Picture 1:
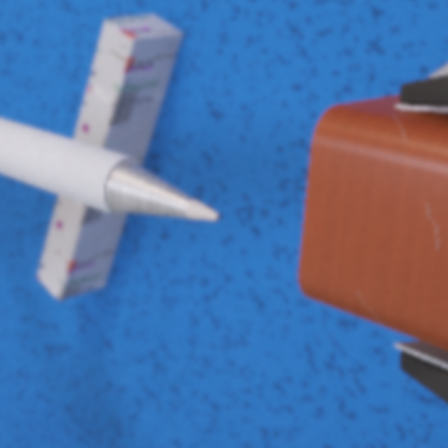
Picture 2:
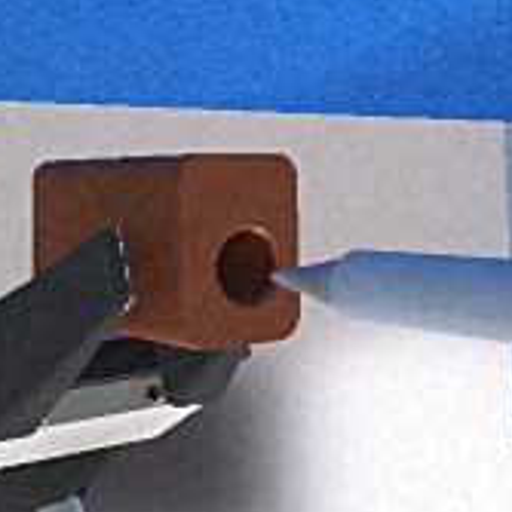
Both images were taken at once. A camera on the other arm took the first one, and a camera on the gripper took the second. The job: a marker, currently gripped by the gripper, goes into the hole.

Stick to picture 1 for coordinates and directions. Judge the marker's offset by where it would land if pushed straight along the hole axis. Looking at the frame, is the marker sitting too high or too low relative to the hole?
Too low
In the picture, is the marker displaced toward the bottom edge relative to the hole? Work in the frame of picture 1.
Yes
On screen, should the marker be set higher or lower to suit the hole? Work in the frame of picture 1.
higher
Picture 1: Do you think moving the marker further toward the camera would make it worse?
No
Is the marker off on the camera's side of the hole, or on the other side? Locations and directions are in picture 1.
the other side
